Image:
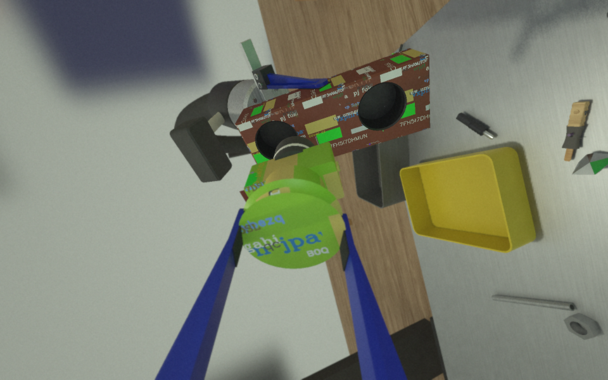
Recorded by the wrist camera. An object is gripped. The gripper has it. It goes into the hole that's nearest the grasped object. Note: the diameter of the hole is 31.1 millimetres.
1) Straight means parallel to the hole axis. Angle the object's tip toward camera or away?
toward
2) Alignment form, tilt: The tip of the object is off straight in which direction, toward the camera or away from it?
The tip is off straight by 2° away from the camera.
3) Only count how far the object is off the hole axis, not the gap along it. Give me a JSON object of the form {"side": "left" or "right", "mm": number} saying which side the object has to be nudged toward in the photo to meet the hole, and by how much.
{"side": "left", "mm": 14}
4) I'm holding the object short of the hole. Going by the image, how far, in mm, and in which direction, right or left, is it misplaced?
14 mm, right
